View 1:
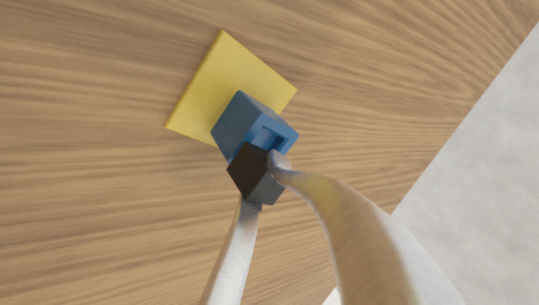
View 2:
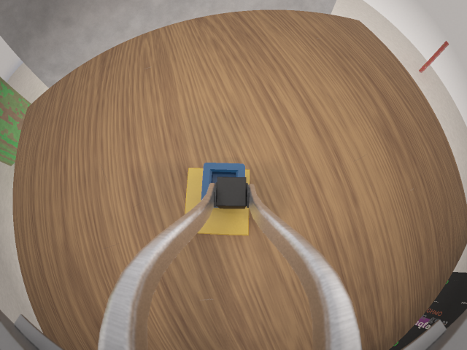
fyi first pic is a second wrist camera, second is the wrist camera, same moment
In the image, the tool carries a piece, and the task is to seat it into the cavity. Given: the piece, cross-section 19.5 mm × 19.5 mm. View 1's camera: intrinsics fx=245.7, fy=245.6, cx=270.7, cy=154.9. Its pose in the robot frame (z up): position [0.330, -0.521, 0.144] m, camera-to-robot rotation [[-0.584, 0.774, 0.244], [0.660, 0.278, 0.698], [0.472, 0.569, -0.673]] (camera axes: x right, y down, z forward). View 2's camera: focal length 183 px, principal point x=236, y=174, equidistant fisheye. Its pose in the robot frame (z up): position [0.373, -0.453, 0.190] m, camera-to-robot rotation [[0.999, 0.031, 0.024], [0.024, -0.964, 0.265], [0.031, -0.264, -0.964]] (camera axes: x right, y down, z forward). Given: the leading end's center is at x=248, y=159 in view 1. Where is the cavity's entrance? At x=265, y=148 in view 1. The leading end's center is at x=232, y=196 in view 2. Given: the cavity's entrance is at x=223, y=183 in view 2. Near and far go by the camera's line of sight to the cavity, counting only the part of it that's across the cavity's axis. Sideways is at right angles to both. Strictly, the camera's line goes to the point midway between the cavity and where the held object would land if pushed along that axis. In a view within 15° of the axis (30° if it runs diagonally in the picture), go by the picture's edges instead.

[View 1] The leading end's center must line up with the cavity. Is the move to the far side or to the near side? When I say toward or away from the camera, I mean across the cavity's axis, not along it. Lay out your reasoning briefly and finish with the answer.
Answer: View 1: leading end at x=248, y=159, cavity at x=265, y=148
View 2: leading end at x=232, y=196, cavity at x=223, y=183
Let g be the gap along the axis, d the offset away from view 1's camera, and s the offset to the right in view 1
s ≈ -12.0 mm
In view 1 it looks -1.3 mm out along the axis: 0.71 g + 0.7 d + 0.04 s = -1.3
In view 2 it looks -11.8 mm out along the axis: 0.22 g + 0.8 d + 0.56 s = -11.8
Solving: g = 7.0 mm, d = -8.3 mm
Answer: far side
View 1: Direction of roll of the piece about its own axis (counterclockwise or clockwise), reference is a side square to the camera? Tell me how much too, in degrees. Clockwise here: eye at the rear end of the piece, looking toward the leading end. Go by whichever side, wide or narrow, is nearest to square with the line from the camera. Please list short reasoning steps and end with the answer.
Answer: Across its leading end, its midline runs from x=239, y=172 to x=257, y=146
Square to the camera, that would run from x=235, y=169 to x=261, y=149
So it's rolled about 25° counterclockwise
Answer: counterclockwise, 25 deg
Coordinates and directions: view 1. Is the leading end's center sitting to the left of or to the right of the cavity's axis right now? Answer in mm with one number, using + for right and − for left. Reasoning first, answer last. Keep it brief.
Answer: Leading end at x=248, y=159, cavity at x=265, y=148
Gap along the axis ≈ 6.9 mm
Pushed straight in, it lands at x=243, y=152
Its miss has a component of 20.0 px left
Scale that way ≈ 1.67 px/mm
Offset = 20.0 / 1.67 = 12.0 mm
Answer: -12.0
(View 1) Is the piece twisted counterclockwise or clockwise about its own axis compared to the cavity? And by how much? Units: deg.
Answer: counterclockwise, 1 deg
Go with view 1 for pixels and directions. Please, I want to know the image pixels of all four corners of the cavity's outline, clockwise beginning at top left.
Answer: x=263, y=128, x=286, y=140, x=266, y=165, x=243, y=156
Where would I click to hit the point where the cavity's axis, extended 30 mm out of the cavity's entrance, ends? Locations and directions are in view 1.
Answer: x=291, y=179
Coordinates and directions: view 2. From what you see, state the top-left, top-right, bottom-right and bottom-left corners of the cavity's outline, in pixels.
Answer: x=211, y=171, x=236, y=171, x=235, y=196, x=210, y=195
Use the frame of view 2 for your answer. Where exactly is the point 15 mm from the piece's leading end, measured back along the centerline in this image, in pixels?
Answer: x=231, y=193
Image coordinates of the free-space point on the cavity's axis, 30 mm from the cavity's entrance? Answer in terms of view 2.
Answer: x=221, y=173
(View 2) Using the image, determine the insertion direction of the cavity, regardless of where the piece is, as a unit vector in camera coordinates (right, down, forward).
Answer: [-0.03, 0.26, 0.96]
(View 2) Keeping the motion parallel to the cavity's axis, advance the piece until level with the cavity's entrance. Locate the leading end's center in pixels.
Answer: x=232, y=197
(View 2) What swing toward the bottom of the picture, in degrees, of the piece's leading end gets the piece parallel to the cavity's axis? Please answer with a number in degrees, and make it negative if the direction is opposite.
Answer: +1
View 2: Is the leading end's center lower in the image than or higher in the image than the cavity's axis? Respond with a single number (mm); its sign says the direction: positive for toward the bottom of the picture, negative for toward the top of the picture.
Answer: +12.3
